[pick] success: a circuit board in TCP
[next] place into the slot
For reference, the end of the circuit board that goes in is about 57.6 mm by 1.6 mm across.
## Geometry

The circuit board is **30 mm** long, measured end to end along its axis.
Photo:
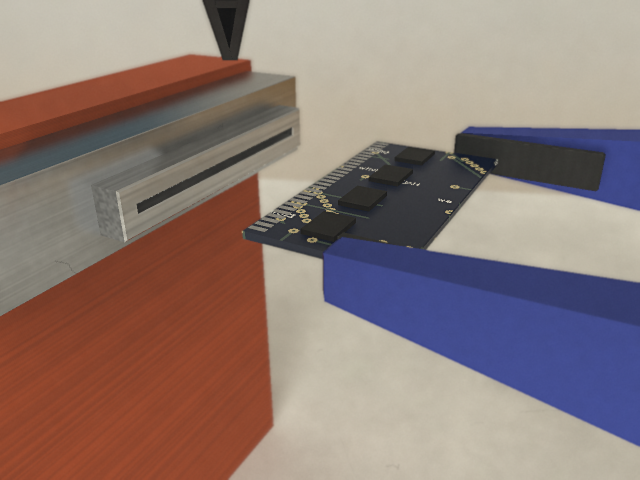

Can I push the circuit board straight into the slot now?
Yes. It's lined up and straight, so slide it straight in.
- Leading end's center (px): (320, 181)
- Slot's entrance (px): (228, 164)
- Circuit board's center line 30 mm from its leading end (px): (456, 207)
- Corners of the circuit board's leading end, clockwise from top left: (244, 228), (374, 141), (374, 147), (244, 236)
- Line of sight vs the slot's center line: 54 degrees
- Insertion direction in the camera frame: [-0.87, -0.21, 0.45]
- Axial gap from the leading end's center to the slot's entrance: 24.8 mm
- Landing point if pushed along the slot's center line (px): (227, 163)
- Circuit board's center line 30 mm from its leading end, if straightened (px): (456, 207)
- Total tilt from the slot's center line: 0 degrees
